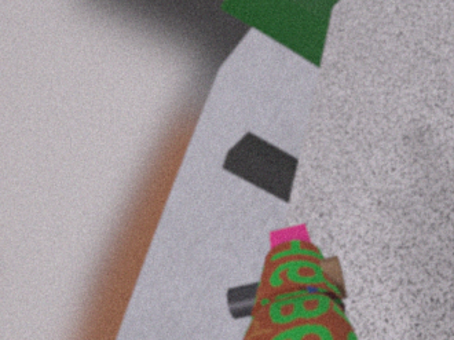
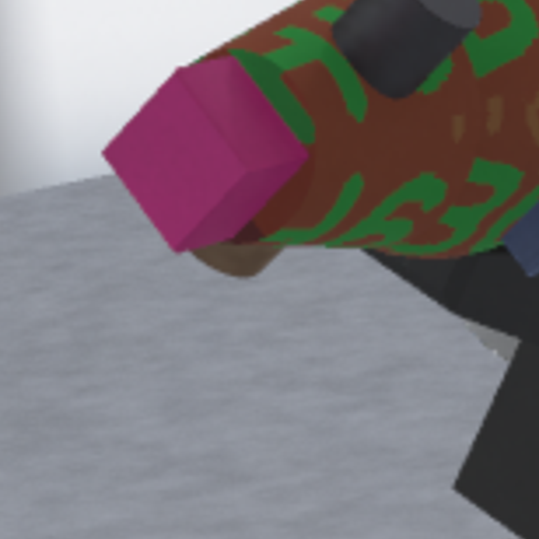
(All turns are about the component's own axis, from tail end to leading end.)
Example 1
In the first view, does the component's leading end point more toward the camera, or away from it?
away

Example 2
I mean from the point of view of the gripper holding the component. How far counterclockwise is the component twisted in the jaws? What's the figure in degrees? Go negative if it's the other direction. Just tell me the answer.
20

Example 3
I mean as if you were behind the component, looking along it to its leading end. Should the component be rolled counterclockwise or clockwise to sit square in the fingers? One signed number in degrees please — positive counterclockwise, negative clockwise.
-20
